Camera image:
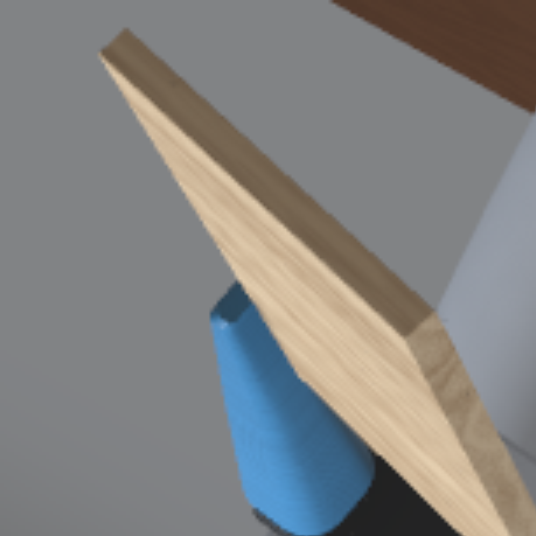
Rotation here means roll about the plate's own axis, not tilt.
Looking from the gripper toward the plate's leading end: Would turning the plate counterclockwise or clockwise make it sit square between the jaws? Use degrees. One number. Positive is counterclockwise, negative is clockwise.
-9
